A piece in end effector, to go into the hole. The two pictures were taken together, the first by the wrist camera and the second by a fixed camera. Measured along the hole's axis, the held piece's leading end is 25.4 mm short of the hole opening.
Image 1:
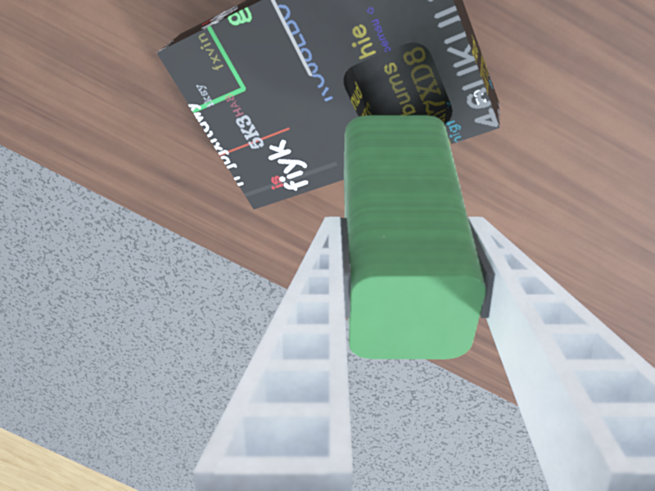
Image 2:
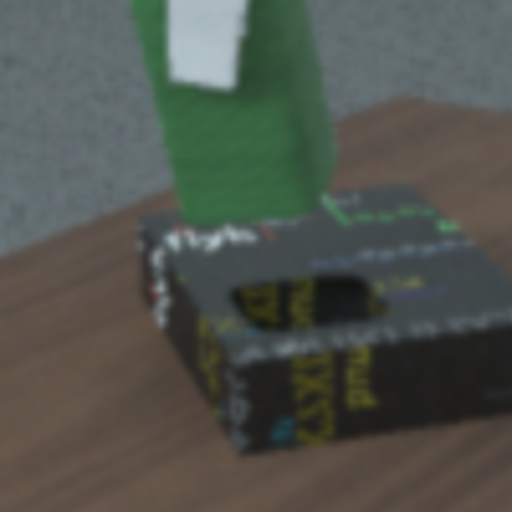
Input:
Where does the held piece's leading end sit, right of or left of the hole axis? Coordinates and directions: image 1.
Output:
right

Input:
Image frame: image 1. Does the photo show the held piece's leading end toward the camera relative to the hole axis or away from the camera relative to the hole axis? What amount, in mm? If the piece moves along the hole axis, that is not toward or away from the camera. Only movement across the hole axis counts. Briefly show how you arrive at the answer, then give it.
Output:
Image 1: tip at (393, 157), hole at (397, 96)
Image 2: tip at (262, 186), hole at (308, 302)
Let g be the gap along the axis, d the offset away from image 1's camera, and s the offset to the right in image 1
s ≈ 3.8 mm
In image 1 it looks 17.1 mm out along the axis: 0.4 g + 0.91 d - 0.02 s = 17.1
In image 2 it looks 23.6 mm out along the axis: 0.94 g + 0.14 d - 0.32 s = 23.6
Solving: g = 25.2 mm, d = 7.8 mm
Answer: away, 7.8 mm

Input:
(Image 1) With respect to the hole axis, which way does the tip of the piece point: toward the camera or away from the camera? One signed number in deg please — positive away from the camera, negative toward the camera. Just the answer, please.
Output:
-4

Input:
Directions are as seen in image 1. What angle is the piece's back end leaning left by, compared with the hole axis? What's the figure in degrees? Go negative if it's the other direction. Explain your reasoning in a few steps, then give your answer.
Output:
Tip at (393, 157)
50 mm back along its center line: (409, 281)
If it were straight, that would be at (365, 259)
The difference has a component of 48.4 px right
At about 4.27 px/mm, that's 48.4 / 4.27 = 11.3 mm
Its back end leans asin(11.3 / 50) = 13° that way, so its tip points left
Answer: -13

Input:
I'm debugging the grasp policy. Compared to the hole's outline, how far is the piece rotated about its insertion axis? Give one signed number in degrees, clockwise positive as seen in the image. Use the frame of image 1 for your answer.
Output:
27°

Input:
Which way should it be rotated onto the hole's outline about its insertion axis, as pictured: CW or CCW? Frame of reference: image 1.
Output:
CCW

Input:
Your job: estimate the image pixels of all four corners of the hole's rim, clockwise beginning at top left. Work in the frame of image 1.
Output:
(337, 72), (423, 36), (458, 121), (374, 150)

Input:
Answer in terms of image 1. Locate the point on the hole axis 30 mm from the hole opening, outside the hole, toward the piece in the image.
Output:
(384, 139)

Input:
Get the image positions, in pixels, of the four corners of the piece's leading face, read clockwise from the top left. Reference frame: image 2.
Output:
(209, 157), (343, 146), (318, 217), (176, 228)

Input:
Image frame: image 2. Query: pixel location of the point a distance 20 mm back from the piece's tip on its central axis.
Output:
(242, 99)

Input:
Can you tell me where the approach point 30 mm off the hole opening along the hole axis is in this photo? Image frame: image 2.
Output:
(303, 162)

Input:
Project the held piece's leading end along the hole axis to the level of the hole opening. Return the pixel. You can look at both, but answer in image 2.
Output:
(266, 304)

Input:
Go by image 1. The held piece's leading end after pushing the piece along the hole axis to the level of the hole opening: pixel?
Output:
(402, 121)
